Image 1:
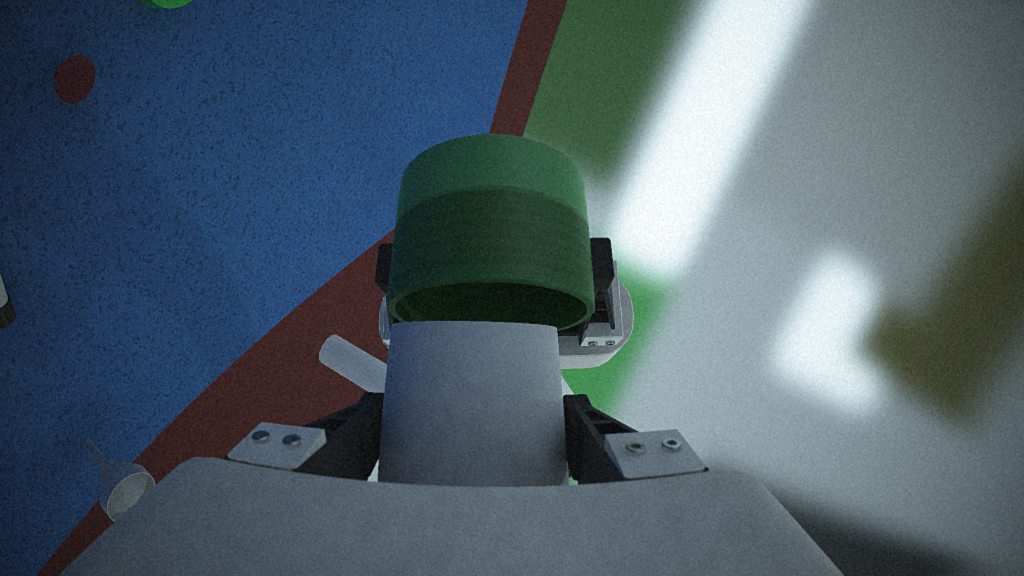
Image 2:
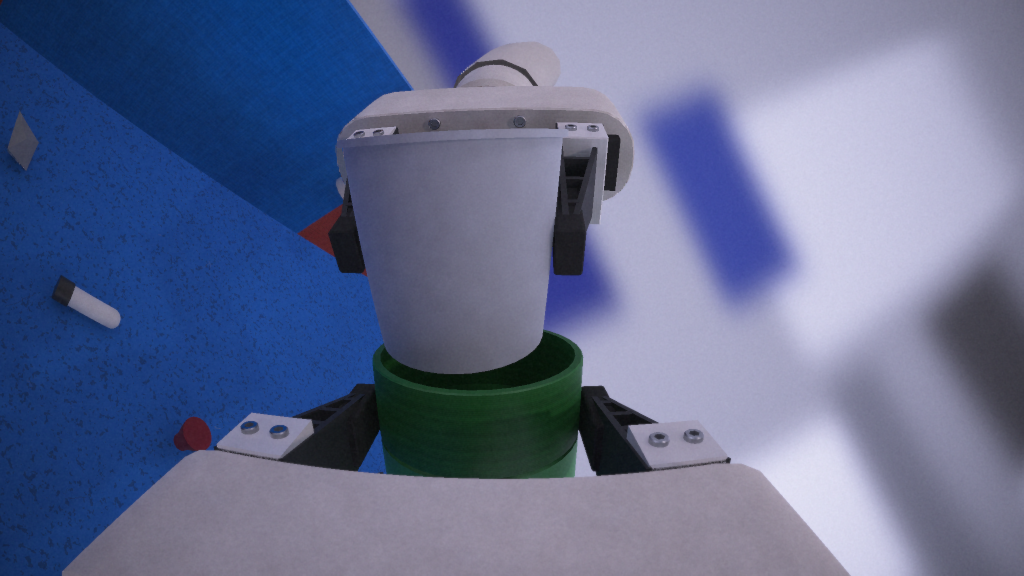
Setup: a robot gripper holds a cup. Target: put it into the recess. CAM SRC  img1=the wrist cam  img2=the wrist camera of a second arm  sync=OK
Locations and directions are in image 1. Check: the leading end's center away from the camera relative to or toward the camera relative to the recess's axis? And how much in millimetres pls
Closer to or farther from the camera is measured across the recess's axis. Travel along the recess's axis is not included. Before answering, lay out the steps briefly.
Image 1: leading end at [474, 328], recess at [491, 315]
Image 2: leading end at [462, 331], recess at [477, 350]
Let g be the gap along the axis, d the offset away from image 1's camera, and s the offset to the right in image 1
s ≈ -5.2 mm
In image 1 it looks 4.1 mm out along the axis: 0.96 g + 0.27 d + 0.01 s = 4.1
In image 2 it looks 6.0 mm out along the axis: 0.94 g - 0.32 d - 0.06 s = 6.0
Solving: g = 5.1 mm, d = -2.8 mm
Answer: toward, 2.8 mm
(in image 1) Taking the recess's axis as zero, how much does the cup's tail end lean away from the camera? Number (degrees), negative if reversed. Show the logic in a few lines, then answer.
If it were straight, the cup would be seen about 76° from end-on
It's seen about 86° from end-on
Its tail end leans 86 - 76 = 10° away from the camera, so its leading end points toward the camera
Answer: 10
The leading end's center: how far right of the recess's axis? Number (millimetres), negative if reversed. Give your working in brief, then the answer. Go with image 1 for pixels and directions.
Leading end at [474, 328], recess at [491, 315]
Gap along the axis ≈ 5.1 mm
Pushed straight in, it lands at [474, 312]
Its miss has a component of 16.3 px left
Scale that way ≈ 3.17 px/mm
Offset = 16.3 / 3.17 = 5.1 mm
Answer: -5.1
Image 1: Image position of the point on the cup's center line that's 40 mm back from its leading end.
[473, 455]
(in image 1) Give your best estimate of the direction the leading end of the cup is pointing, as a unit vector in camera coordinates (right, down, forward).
[0.01, -0.99, 0.17]
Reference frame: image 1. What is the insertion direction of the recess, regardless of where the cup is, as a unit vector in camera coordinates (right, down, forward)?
[-0.01, -0.94, 0.34]
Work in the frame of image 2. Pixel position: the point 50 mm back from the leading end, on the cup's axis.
[453, 172]
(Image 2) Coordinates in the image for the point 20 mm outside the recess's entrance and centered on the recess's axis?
[476, 287]
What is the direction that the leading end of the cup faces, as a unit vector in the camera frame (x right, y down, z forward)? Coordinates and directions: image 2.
[0.02, 0.94, 0.35]
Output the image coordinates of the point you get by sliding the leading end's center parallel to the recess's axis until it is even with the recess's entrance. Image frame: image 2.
[463, 346]
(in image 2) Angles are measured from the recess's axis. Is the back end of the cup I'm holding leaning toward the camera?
Yes.
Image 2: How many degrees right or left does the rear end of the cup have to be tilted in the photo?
2° right.
